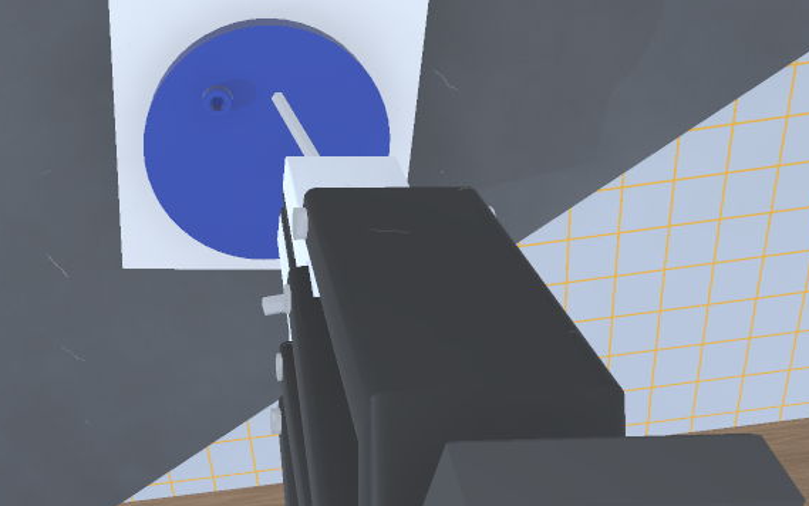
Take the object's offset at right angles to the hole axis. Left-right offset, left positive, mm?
-15 mm
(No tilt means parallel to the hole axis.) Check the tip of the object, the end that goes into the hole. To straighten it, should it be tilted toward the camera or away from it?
Away from it
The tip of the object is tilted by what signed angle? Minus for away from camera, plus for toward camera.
+17°
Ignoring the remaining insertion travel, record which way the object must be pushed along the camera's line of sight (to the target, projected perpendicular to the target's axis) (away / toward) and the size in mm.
Away, 5 mm
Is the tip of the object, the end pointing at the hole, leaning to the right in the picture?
No
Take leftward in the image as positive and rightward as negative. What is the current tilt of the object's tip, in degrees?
12°
